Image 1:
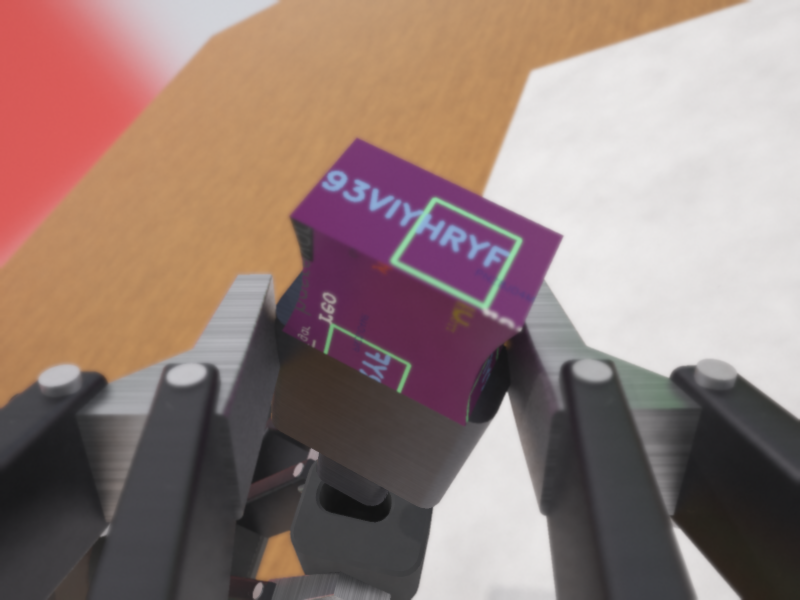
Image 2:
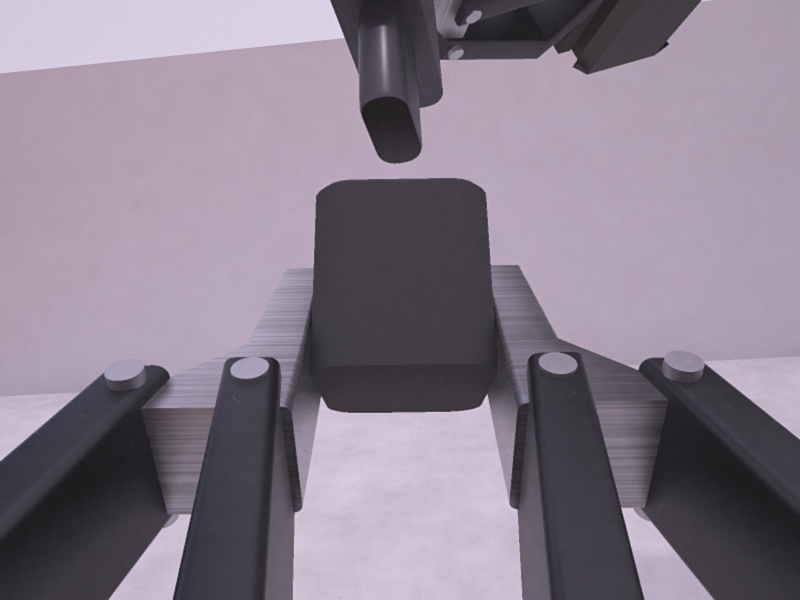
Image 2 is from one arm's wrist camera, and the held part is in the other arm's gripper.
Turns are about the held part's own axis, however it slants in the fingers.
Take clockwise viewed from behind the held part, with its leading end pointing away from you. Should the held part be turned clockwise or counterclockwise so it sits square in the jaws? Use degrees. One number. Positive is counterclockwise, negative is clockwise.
27

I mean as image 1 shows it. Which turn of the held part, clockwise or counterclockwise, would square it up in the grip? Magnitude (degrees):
counterclockwise, 27 deg

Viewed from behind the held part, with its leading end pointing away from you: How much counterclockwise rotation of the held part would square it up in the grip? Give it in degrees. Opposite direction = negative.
27

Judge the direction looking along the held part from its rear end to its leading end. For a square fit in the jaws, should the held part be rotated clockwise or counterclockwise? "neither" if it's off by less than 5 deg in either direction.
counterclockwise
